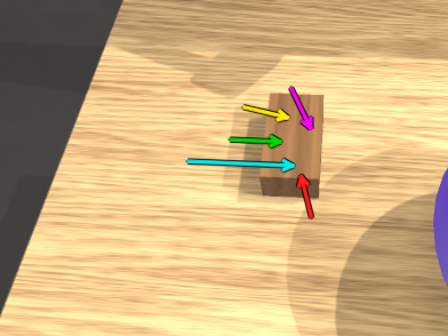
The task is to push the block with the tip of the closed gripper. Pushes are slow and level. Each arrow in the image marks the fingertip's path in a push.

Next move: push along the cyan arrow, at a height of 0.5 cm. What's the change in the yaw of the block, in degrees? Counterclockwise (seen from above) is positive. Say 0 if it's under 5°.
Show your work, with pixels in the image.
The push goes from (188, 161) to (292, 165).
In the image, it goes mostly right.
The center of mass is at (293, 144). Projected to the push's height, it's at (294, 150).
The push's line passes below the center of mass.
Pushing right, below the center of mass, turns it counterclockwise.
Answer: 35
